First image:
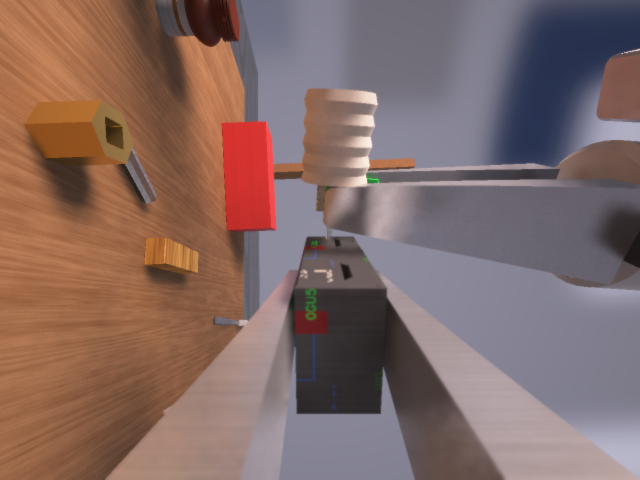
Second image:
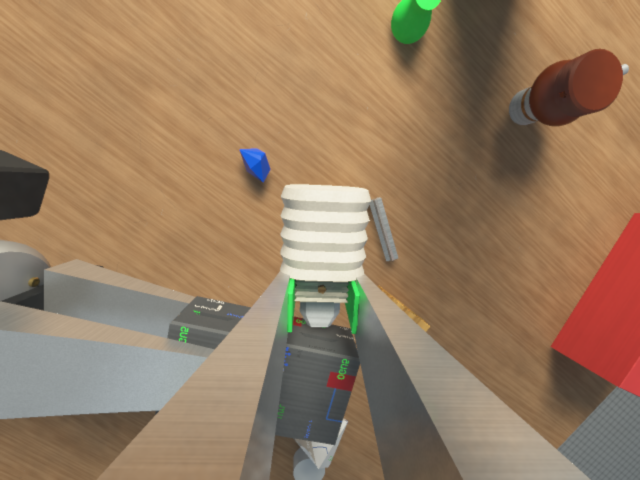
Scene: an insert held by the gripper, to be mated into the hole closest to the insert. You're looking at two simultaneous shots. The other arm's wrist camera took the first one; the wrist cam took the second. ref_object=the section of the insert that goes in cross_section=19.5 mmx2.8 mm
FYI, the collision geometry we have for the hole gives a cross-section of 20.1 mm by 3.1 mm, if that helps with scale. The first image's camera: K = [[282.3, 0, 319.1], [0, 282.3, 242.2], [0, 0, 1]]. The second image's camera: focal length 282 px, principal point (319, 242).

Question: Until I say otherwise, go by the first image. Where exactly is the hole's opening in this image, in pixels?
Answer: (337, 242)
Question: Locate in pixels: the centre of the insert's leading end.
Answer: (328, 236)
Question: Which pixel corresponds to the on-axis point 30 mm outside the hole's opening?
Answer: (338, 184)
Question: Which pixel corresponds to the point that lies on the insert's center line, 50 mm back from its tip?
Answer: (337, 134)
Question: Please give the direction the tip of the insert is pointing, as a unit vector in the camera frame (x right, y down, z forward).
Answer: [-0.07, 0.92, 0.39]
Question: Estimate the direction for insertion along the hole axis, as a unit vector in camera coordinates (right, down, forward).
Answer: [0.00, 0.98, 0.20]
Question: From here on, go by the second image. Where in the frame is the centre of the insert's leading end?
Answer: (319, 326)
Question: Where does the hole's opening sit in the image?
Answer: (318, 337)
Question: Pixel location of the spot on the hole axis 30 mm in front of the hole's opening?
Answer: (334, 279)
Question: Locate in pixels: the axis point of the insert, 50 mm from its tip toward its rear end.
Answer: (324, 226)
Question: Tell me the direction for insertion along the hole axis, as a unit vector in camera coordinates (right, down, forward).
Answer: [-0.24, 0.95, 0.19]
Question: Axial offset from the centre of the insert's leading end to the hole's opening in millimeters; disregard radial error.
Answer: 3.5 mm
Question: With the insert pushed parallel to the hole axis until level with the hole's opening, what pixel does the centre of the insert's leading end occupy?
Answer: (317, 332)
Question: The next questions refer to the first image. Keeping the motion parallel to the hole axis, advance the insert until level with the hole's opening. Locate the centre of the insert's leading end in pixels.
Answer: (328, 242)
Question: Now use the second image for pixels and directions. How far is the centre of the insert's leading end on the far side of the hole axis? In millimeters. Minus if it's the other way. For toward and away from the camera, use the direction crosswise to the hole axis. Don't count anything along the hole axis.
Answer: 4.6
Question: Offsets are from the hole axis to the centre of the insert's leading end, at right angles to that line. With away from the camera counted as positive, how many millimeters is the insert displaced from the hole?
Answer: 4.6 mm
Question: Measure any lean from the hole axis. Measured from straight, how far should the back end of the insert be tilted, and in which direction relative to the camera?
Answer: 6°, away from the camera
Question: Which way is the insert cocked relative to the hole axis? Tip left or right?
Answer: right
